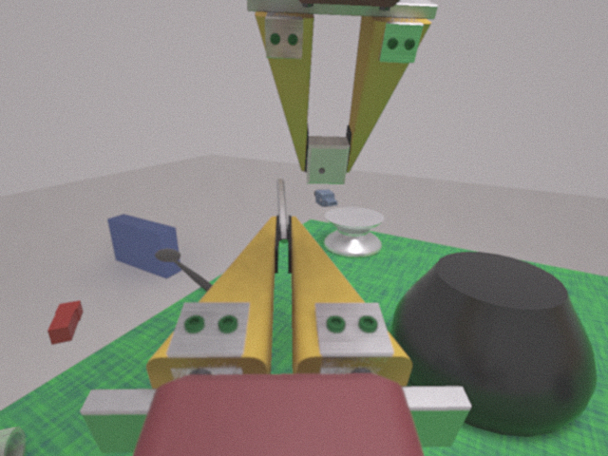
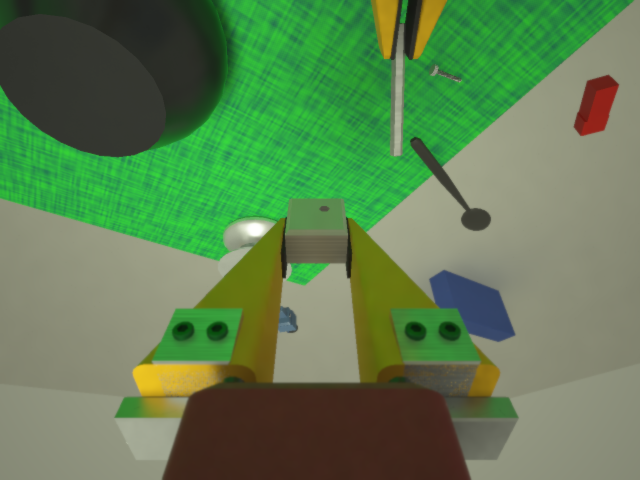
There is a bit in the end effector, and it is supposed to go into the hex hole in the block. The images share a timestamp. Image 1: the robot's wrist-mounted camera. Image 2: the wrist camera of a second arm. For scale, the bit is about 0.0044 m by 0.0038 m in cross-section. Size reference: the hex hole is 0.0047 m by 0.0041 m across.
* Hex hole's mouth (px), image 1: (321, 170)
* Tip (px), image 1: (280, 180)
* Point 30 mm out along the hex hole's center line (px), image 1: (326, 195)
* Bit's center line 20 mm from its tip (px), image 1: (282, 208)
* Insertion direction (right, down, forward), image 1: [-0.03, -0.57, 0.82]
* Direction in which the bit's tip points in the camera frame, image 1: [-0.08, -0.76, 0.65]
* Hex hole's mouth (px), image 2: (324, 208)
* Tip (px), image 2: (396, 155)
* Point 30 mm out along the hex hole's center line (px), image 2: (325, 140)
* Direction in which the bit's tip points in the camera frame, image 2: [0.06, 0.92, 0.39]
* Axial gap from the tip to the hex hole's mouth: 27 mm
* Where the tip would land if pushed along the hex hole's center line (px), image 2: (387, 218)
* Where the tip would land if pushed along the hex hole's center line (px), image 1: (281, 159)

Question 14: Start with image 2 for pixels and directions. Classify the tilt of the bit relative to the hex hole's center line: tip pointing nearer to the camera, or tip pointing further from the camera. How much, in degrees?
14° nearer

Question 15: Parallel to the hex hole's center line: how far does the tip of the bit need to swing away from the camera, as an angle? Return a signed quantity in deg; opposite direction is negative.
+14

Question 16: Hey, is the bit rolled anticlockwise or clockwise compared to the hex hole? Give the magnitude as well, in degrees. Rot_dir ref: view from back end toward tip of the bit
Can't tell exactly from this view: somewhere between 6° clockwise and 30° anticlockwise. I'd look again from closer, or from another side.

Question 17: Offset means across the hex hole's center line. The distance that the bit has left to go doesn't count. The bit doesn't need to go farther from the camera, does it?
Yes, it does.

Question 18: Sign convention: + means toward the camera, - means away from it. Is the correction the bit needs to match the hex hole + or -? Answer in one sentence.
The correction is -.

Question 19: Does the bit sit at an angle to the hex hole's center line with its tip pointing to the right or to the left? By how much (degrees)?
5° right

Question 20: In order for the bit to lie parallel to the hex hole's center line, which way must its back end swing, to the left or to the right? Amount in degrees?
5° right

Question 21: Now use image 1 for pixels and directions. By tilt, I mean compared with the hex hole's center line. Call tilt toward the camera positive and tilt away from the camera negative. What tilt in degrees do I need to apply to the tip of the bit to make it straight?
-15°

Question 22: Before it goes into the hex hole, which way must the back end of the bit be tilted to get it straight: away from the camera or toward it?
The back end must be tilted 15° toward the camera.
